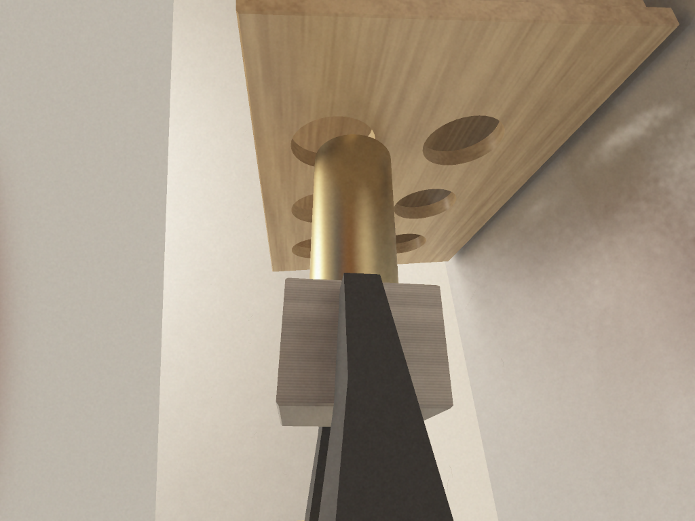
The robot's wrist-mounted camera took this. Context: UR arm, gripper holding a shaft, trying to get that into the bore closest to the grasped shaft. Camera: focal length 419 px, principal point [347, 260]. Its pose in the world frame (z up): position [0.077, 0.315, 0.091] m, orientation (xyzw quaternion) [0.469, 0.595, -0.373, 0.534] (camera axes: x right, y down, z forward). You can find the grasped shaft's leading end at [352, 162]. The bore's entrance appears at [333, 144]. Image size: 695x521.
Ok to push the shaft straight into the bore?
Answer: No. Swing the shaft's rear end 6° right and 8° to the far side, pivoting on its tip. Shift the shaft 5 mm left and 4 mm to the near side. Then push it straight in.
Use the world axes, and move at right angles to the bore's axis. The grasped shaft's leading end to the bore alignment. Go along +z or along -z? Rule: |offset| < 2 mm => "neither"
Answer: +z
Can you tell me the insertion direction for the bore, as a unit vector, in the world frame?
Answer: [-0.80, -0.60, 0.00]
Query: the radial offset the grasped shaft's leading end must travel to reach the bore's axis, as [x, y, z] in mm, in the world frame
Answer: [-1.7, 2.3, 5.6]
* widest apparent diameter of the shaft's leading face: 76 px
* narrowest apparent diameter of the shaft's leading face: 51 px
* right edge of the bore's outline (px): [375, 139]
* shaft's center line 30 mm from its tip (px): [353, 252]
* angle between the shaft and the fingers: 0°
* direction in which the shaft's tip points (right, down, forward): [0.00, -0.88, 0.47]
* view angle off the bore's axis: 54°
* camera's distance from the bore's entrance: 12.4 cm
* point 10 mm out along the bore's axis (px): [336, 174]
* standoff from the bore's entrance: 4 mm
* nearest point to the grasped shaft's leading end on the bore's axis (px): [334, 156]
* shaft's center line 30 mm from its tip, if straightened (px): [365, 258]
